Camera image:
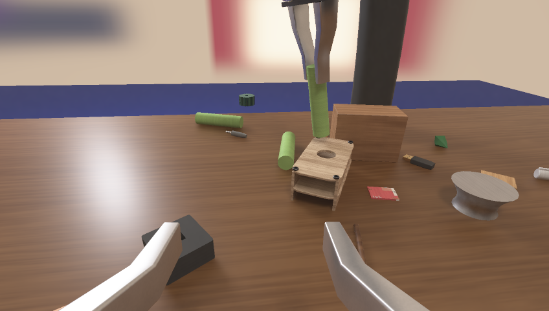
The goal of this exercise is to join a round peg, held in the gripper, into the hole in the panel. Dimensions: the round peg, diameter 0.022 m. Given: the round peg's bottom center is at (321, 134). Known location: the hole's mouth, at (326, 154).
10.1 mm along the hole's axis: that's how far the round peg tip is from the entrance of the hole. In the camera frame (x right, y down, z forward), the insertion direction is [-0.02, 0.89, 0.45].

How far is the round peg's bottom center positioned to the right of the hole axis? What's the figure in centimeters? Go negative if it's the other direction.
-0.89

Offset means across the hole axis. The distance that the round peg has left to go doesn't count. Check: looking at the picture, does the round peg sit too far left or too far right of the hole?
Too far left

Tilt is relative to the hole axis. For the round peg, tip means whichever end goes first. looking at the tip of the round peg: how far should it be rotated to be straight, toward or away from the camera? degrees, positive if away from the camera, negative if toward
-4°

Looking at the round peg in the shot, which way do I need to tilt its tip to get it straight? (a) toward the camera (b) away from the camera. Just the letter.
a

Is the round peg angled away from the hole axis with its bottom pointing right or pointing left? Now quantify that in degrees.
Right, 9 deg

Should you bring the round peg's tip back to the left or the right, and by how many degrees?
The left, 9°

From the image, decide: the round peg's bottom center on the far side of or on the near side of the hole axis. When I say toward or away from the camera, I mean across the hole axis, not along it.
Far side

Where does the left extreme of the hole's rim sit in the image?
(316, 153)

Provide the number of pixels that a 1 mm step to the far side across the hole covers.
0.4

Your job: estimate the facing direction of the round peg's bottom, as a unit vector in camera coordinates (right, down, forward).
[0.15, 0.87, 0.47]

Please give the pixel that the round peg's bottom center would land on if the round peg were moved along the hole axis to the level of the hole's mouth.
(320, 141)

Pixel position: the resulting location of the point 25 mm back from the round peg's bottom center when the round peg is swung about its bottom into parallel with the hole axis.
(323, 115)
